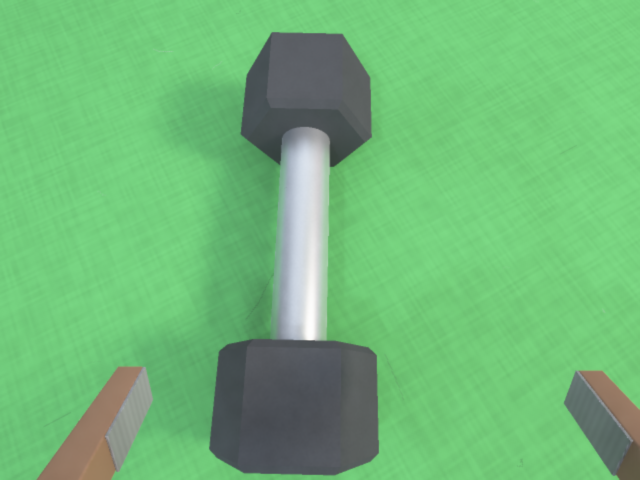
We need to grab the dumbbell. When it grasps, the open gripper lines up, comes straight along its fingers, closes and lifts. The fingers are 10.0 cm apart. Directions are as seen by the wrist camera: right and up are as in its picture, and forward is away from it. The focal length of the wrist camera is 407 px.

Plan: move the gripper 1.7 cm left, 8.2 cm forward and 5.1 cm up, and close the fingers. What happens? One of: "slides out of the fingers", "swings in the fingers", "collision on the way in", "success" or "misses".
slides out of the fingers
